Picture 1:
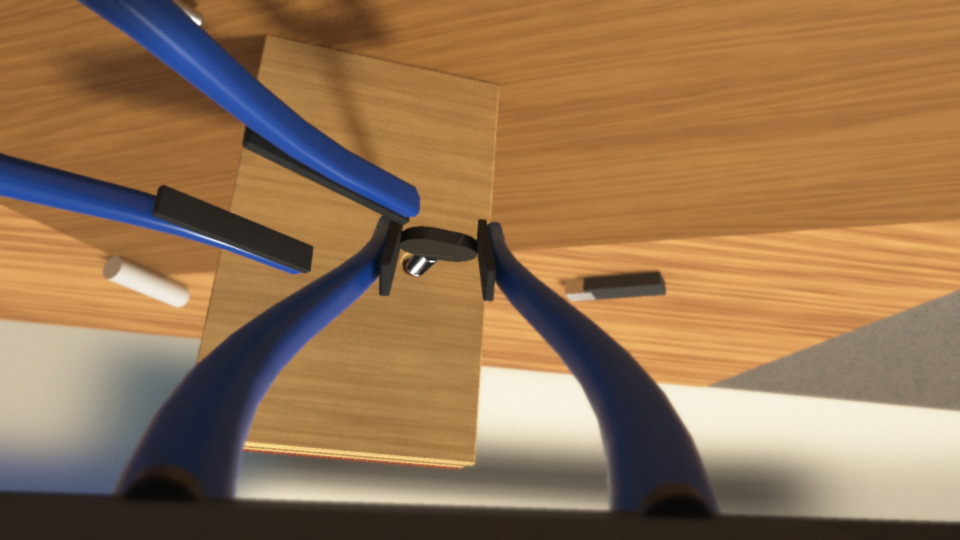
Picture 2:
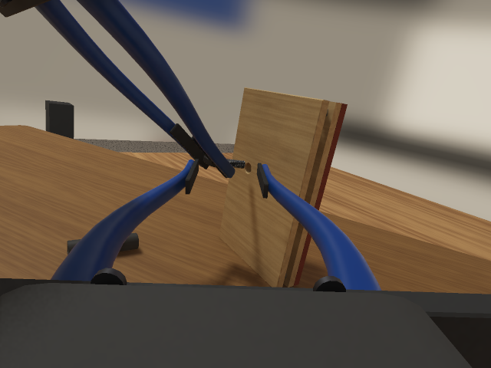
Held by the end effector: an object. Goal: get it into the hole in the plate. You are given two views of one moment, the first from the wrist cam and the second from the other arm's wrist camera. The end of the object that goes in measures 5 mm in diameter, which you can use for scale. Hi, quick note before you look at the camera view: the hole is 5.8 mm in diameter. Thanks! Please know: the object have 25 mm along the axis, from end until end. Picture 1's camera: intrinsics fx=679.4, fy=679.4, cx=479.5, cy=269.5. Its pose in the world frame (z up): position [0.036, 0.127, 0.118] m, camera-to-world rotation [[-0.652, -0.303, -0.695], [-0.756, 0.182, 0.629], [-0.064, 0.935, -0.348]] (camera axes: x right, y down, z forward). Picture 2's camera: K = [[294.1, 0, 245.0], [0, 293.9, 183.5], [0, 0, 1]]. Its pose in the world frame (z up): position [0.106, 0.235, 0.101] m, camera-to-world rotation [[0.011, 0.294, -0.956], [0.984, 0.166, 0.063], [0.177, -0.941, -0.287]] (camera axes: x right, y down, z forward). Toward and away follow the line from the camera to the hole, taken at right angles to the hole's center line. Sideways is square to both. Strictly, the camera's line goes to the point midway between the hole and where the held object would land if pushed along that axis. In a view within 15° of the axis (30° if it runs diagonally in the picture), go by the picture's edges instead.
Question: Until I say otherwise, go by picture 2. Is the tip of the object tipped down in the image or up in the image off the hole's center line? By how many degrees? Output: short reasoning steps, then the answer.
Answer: Tip at (243, 164)
20 mm back along its center line: (213, 161)
If it were straight, that would be at (215, 164)
The difference has a component of 2.9 px up in the image
At about 1.75 px/mm, that's 2.9 / 1.75 = 1.7 mm
Its tail end leans asin(1.7 / 20) = 5° that way, so its tip points down in the image
Answer: down, 5 degrees
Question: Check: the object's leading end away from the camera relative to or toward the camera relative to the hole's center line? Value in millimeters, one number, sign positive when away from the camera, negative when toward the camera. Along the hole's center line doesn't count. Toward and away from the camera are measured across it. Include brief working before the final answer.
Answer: Picture 2: tip at (243, 164), hole at (248, 168)
Picture 1: tip at (415, 266), hole at (413, 263)
Let g be the gap along the axis, d the offset away from picture 2's camera, and s the offset downward in picture 2
s ≈ -2.1 mm
In picture 2 it looks 2.7 mm out along the axis: 0.8 g + 0.6 d = 2.7
In picture 1 it looks 0.8 mm across the axis (right is positive): 0.81 d - 0.59 s = 0.8
Solving: g = 3.8 mm, d = -0.5 mm
Answer: -0.5
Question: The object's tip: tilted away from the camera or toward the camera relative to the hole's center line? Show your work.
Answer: If it were straight, the object would be seen about 54° from end-on
It's seen about 59° from end-on
Its tail end leans 59 - 54 = 5° away from the camera, so its tip points toward the camera
Answer: toward
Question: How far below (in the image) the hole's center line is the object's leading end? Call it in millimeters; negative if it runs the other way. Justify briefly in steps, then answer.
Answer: Tip at (243, 164), hole at (248, 168)
Gap along the axis ≈ 3.8 mm
Pushed straight in, it lands at (248, 164)
Its miss has a component of 3.4 px up in the image
Scale that way ≈ 1.62 px/mm
Offset = 3.4 / 1.62 = 2.1 mm
Answer: -2.1
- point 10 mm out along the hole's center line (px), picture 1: (421, 249)
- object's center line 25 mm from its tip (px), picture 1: (447, 236)
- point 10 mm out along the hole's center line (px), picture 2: (234, 168)
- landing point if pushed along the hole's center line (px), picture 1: (413, 271)
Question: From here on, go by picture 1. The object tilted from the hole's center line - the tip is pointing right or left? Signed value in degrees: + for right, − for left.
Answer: -7
